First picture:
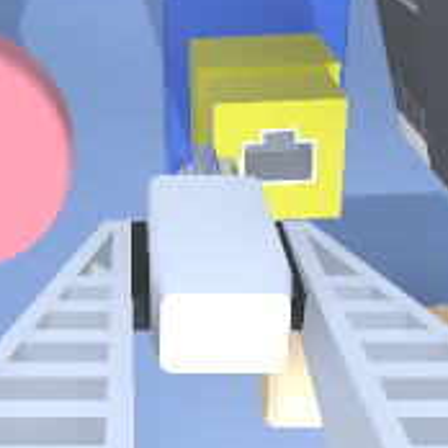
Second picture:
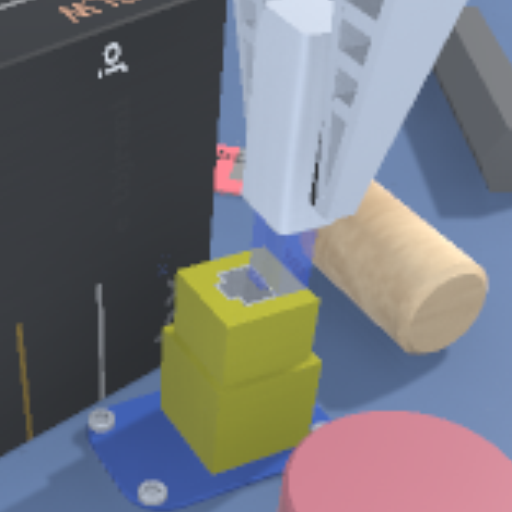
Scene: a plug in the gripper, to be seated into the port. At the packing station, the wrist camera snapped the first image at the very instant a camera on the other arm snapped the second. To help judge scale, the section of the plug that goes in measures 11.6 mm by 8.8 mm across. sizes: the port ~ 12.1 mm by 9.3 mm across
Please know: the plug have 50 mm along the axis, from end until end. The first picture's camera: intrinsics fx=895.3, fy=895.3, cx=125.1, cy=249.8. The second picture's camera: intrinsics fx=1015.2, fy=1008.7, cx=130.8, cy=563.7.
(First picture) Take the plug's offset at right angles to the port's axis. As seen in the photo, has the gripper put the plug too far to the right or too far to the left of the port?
It has put it too far to the left.
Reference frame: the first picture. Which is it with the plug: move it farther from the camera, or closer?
Move it farther from the camera, 7 mm.
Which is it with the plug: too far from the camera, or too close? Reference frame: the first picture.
Too close to the camera, 7 mm.
